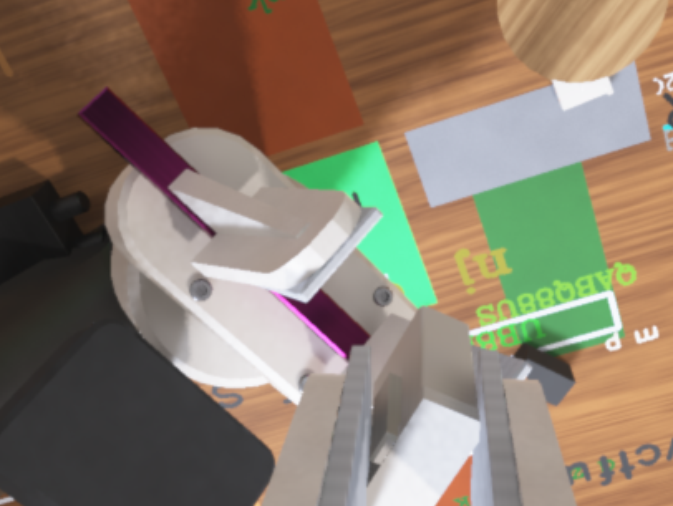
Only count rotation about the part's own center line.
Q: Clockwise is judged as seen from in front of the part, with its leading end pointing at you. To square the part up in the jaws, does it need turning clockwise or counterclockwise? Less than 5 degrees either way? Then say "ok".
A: Clockwise
